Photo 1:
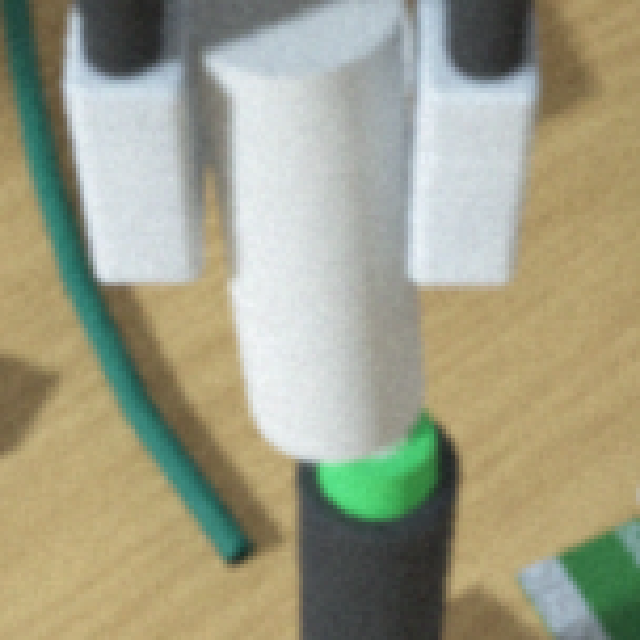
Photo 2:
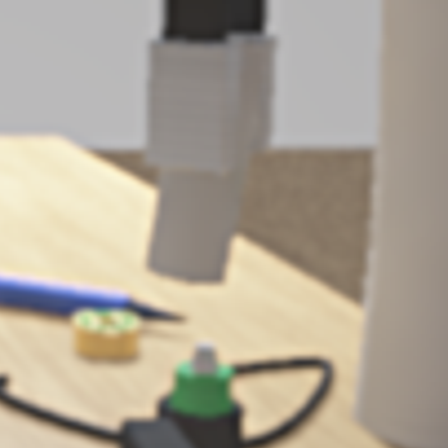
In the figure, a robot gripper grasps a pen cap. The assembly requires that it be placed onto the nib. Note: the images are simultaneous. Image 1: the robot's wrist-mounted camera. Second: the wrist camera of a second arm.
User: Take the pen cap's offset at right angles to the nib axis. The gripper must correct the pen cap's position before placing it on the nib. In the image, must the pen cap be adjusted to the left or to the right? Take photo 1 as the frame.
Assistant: To the right
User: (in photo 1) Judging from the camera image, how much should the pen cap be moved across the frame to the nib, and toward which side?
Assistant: 4.3 mm toward the right
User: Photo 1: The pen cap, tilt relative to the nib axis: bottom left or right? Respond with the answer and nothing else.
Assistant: right
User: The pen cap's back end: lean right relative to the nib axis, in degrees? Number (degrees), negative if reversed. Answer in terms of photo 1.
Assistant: -5
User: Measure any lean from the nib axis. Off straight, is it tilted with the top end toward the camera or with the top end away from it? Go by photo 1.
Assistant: Top away
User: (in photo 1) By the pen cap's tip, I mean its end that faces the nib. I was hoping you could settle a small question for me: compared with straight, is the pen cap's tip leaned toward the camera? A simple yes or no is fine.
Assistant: Yes
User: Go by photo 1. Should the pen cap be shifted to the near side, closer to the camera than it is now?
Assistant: No
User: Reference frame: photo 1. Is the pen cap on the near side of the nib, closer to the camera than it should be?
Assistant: Yes
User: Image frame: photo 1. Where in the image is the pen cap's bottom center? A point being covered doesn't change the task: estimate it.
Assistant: [338, 394]
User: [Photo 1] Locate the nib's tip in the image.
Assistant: [380, 405]
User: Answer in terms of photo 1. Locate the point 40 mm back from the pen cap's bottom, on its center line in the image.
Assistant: [302, 87]
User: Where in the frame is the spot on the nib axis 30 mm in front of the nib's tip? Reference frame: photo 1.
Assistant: [388, 229]
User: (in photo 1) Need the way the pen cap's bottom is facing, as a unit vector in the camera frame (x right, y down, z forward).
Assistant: [0.05, 0.60, 0.80]
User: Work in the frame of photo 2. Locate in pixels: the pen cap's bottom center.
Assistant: [184, 274]
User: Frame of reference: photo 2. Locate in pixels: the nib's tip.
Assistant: [205, 344]
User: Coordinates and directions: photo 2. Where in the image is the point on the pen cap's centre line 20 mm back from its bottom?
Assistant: [202, 179]
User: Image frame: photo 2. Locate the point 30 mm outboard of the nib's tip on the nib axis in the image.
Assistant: [215, 199]
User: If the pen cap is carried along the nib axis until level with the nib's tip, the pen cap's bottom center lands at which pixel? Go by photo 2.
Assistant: [180, 333]
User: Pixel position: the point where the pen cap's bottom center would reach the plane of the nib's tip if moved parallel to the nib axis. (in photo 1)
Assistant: [337, 460]
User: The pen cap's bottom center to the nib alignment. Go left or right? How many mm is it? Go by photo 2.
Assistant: right, 5.2 mm
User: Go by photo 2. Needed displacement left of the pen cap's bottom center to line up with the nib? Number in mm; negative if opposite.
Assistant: -5.2
